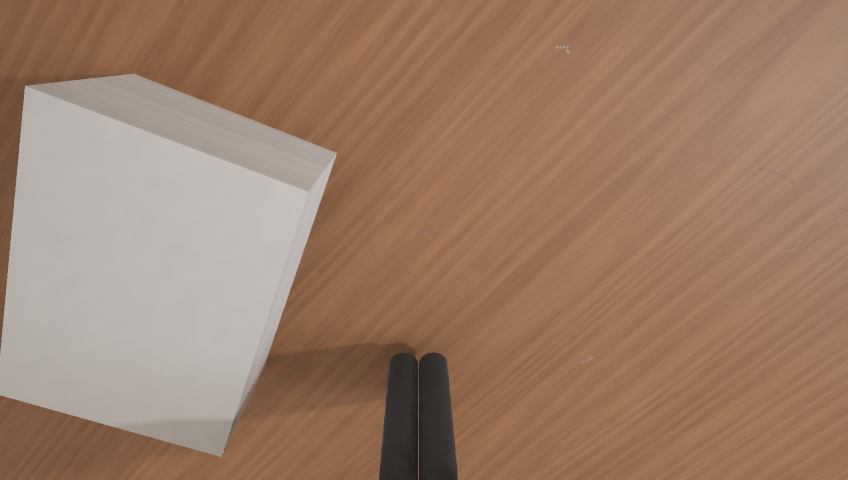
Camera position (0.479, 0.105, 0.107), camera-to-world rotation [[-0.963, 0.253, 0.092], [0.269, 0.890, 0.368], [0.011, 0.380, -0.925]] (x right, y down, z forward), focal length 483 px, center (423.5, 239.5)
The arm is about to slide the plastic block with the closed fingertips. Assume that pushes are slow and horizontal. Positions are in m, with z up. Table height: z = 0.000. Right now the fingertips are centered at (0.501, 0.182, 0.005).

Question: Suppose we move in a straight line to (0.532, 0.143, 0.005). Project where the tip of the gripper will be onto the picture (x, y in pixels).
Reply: (244, 275)

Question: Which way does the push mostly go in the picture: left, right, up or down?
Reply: left

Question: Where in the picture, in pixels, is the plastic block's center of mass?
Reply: (177, 265)

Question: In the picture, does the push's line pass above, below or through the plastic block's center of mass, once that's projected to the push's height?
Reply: Through it

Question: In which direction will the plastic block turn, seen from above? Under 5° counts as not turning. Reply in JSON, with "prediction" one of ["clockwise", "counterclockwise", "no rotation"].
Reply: {"prediction": "no rotation"}
